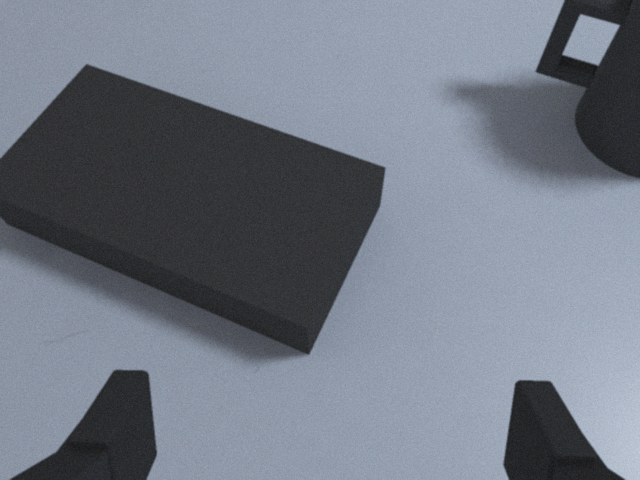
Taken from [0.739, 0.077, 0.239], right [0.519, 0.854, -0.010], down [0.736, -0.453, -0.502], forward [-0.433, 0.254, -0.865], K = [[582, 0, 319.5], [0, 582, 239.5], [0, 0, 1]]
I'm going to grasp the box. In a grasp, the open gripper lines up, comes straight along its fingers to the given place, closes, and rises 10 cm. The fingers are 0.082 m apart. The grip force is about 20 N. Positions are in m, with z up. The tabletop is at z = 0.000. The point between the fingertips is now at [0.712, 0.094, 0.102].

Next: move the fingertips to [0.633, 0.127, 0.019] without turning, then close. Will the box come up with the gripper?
No.

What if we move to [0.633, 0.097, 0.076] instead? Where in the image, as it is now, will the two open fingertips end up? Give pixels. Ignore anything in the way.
[87, 223] and [334, 227]
